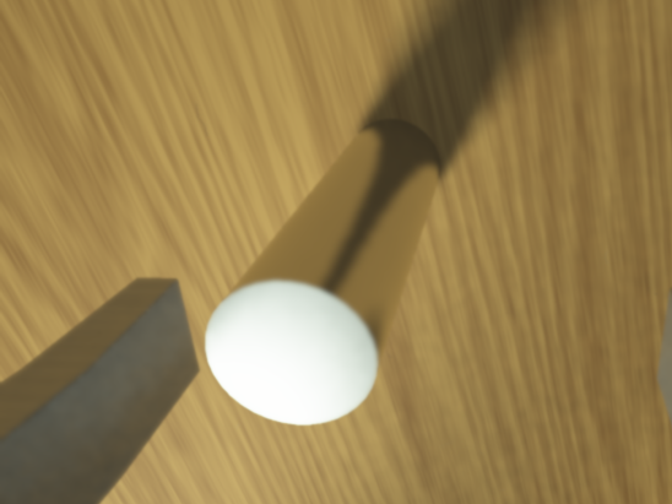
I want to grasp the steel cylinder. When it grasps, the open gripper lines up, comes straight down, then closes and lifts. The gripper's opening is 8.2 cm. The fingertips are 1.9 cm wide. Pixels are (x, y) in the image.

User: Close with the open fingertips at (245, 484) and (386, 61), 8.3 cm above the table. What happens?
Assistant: It's held firmly, and lifts cleanly.
